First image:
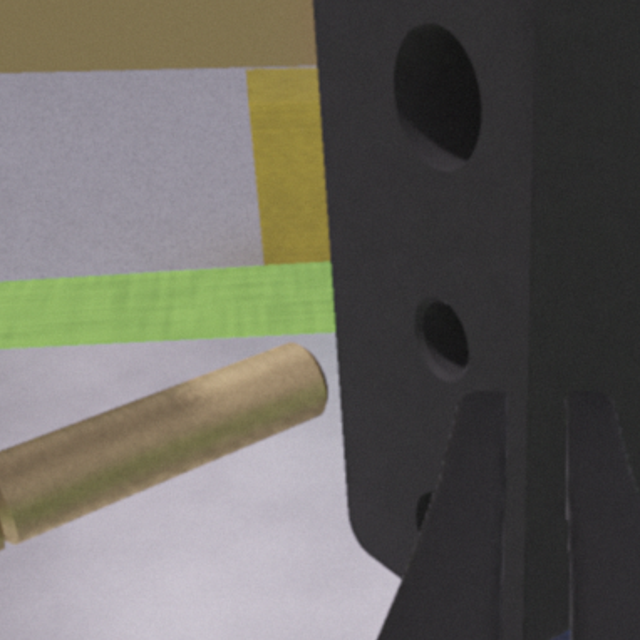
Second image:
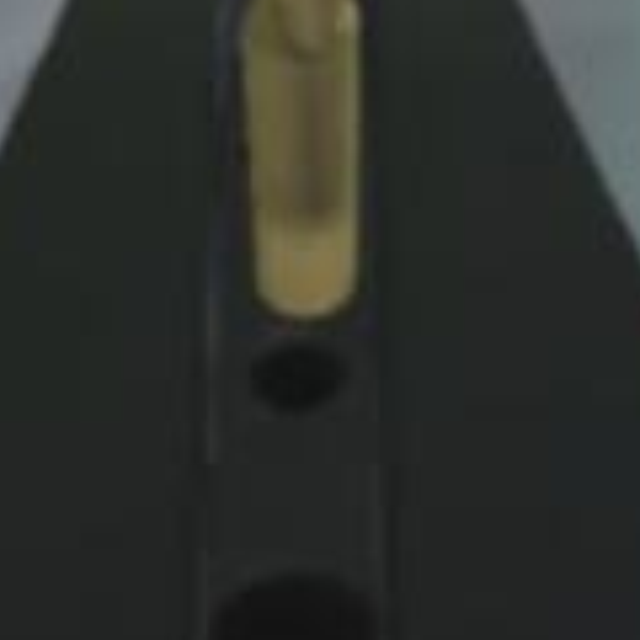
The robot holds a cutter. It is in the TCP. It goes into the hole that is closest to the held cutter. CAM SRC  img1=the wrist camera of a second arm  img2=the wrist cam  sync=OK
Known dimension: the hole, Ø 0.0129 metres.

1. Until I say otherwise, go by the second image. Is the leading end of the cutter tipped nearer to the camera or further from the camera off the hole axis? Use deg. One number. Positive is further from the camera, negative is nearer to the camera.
-4
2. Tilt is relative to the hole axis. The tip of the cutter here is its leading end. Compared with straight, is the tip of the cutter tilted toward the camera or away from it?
The tip is tilted 4° toward the camera.
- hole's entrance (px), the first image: (440, 339)
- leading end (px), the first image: (310, 377)
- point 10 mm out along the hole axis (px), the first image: (392, 355)
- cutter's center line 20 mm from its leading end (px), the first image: (194, 423)
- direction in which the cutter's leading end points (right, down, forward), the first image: [0.74, -0.37, 0.57]
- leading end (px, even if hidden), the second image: (305, 282)
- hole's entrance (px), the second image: (295, 369)
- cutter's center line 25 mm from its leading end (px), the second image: (303, 162)
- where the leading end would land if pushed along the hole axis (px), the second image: (305, 369)
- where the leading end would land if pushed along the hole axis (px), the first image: (435, 336)
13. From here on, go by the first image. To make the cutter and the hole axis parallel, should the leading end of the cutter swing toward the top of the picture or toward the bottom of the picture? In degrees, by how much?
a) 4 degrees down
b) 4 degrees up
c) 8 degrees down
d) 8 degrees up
a
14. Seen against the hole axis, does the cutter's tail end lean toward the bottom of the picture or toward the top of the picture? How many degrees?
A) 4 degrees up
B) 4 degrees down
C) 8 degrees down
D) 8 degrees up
B
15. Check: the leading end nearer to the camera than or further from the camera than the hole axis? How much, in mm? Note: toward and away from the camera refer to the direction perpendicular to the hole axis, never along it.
1.2 mm further
